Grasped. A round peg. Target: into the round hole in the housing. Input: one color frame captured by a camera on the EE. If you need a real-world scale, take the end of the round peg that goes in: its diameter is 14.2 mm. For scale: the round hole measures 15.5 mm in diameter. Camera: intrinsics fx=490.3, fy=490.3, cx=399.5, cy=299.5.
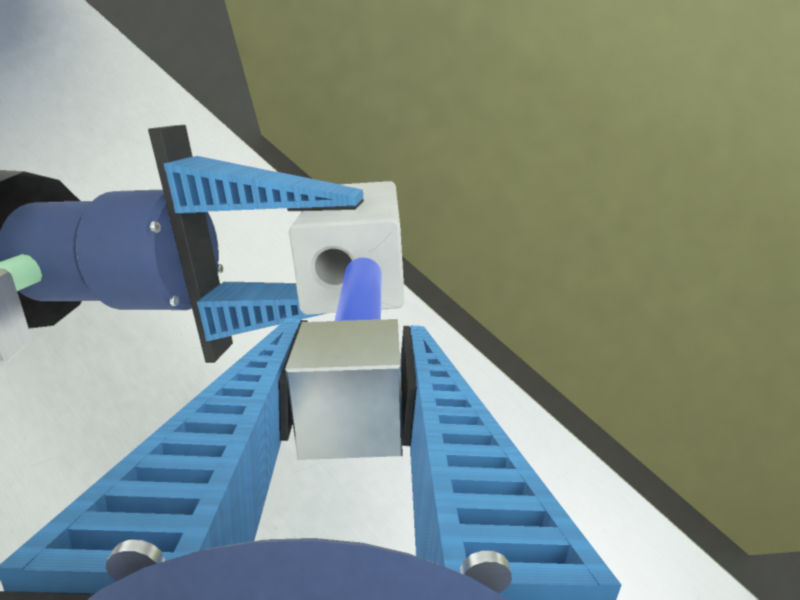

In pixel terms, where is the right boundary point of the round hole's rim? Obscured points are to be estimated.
(353, 272)
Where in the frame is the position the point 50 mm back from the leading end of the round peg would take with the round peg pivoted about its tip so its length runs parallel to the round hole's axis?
(356, 331)
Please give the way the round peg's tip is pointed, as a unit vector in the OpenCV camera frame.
[-0.03, -0.39, 0.92]
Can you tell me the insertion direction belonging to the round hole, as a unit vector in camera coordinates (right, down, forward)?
[-0.03, -0.39, 0.92]
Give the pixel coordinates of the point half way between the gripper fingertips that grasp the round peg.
(354, 347)
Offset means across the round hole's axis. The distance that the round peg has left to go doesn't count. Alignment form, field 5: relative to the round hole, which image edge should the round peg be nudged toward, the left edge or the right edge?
Left edge
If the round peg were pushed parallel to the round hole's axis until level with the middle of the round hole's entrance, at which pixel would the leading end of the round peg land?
(364, 268)
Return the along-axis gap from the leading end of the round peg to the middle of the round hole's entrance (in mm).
6.1 mm
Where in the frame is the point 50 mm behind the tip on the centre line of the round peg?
(356, 331)
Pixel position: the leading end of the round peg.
(363, 273)
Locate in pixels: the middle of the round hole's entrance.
(333, 268)
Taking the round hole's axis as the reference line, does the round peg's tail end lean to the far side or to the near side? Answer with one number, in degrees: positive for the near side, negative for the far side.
0.0
